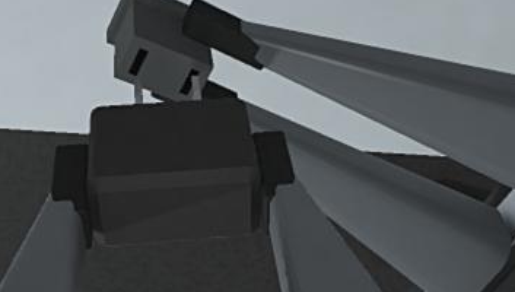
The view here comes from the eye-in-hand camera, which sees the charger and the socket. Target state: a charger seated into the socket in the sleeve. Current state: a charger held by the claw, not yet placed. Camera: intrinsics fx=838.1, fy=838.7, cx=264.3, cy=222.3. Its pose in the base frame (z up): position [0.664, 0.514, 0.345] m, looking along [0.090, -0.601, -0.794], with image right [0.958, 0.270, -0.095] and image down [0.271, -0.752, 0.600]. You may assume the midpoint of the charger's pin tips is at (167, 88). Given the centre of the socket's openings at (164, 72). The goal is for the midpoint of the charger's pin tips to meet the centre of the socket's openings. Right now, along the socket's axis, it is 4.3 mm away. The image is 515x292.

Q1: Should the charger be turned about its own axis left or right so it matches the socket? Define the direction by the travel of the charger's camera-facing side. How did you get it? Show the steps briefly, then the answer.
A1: Across its tip, its midline runs from (135, 90) to (198, 86)
Matched to the socket, that would run from (137, 77) to (195, 99)
So it's rolled about 28° left
Answer: right

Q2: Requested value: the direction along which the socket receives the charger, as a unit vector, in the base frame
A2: [-0.23, 0.00, -0.97]

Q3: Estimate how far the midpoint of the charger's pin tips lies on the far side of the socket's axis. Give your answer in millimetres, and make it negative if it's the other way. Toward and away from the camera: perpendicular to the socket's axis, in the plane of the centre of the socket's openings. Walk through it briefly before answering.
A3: Tip at (167, 88), socket at (164, 72)
Gap along the axis ≈ 4.3 mm
Pushed straight in, it lands at (166, 78)
Its miss has a component of 6.6 px farther from the camera
Scale that way ≈ 3.83 px/mm
Offset = 6.6 / 3.83 = 1.7 mm
Answer: +1.7

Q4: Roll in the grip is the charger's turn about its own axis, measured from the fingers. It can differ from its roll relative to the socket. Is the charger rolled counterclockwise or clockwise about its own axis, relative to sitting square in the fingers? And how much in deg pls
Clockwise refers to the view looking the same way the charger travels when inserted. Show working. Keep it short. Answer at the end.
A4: Across its tip, its midline runs from (135, 90) to (198, 86)
Square in the fingers, that would run from (135, 90) to (198, 86)
So it's rolled about 0°
Answer: 0°

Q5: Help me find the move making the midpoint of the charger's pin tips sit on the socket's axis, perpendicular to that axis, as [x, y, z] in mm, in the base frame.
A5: [-0.8, 1.6, 0.2]

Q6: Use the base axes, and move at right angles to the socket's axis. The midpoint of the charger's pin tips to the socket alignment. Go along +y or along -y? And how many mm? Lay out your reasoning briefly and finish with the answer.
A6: Move right ≈ -0.4 mm, along [0.94, 0.26, -0.22]
Move farther from the camera ≈ -1.7 mm, along [0.25, -0.97, -0.06]
y: -0.4 × 0.26 + -1.7 × -0.97 = 1.5 mm
Answer: 1.5 mm +y

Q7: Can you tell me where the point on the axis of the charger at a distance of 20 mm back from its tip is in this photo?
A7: (171, 139)

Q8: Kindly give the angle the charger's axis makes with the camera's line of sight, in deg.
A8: 31

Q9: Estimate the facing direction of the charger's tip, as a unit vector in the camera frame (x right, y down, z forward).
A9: [-0.13, -0.65, 0.75]
